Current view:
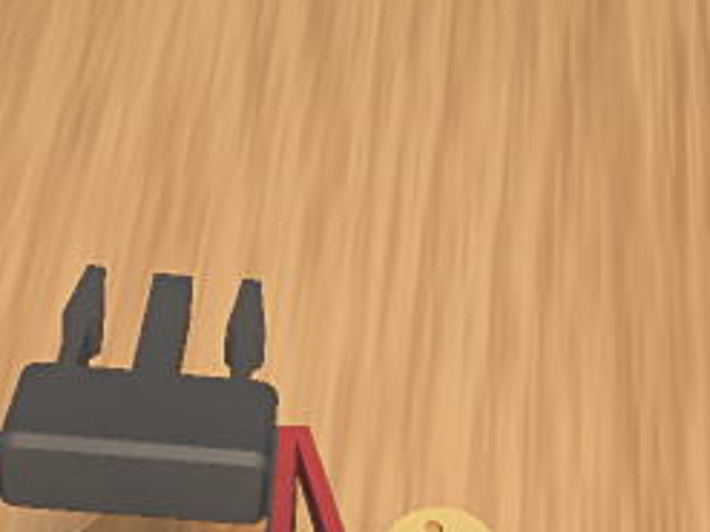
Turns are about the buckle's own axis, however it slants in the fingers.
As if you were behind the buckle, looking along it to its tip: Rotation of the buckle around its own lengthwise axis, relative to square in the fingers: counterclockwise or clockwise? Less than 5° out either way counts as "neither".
clockwise
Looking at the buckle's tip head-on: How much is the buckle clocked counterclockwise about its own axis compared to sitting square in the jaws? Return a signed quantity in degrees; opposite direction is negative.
7.0
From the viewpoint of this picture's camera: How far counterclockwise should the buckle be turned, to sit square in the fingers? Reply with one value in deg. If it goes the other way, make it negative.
7.0
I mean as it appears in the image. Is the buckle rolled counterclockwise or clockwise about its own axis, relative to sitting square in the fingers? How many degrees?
7.0° clockwise
